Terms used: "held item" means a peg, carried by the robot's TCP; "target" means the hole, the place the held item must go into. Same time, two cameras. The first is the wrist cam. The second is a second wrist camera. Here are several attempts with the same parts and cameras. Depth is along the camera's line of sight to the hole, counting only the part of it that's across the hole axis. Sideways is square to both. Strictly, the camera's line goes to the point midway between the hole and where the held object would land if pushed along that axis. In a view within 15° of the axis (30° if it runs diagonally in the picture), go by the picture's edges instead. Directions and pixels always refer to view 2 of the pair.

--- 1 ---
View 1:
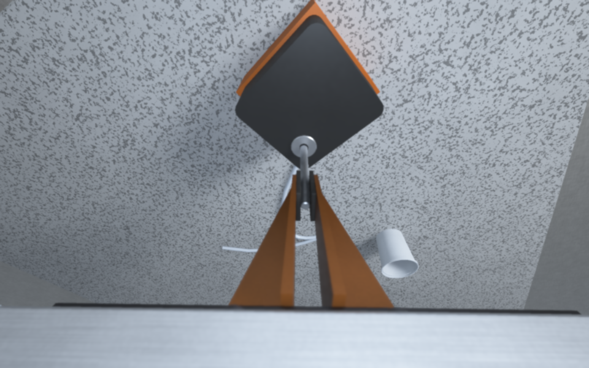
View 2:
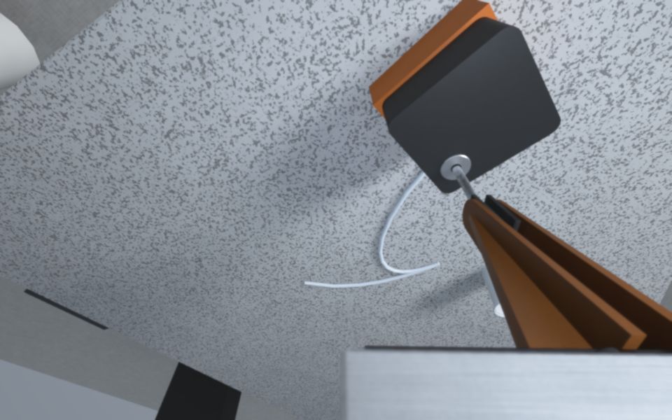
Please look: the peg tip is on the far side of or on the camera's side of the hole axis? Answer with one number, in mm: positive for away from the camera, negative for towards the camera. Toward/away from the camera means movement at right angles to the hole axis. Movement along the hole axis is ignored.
0.0

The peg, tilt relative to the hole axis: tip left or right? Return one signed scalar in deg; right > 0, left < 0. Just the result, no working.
0

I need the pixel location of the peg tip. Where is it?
[456, 169]

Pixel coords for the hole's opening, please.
[455, 168]

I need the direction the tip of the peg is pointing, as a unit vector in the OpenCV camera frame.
[0.02, -0.66, 0.76]

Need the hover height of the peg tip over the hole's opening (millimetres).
0.9 mm

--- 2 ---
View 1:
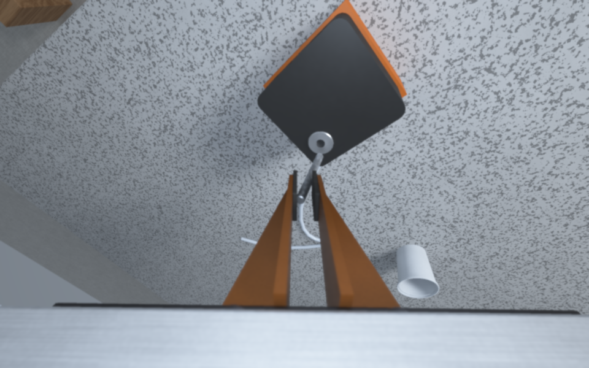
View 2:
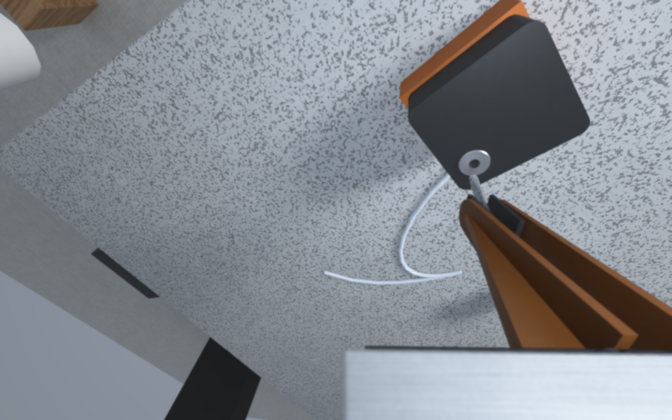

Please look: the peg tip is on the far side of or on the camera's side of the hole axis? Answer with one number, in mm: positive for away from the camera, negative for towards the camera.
6.1

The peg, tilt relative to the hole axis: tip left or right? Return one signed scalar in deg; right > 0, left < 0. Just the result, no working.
0

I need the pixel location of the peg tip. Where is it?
[473, 178]

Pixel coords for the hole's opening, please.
[474, 163]

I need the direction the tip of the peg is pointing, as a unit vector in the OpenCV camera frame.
[0.27, -0.50, 0.82]

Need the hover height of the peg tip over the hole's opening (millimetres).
4.6 mm
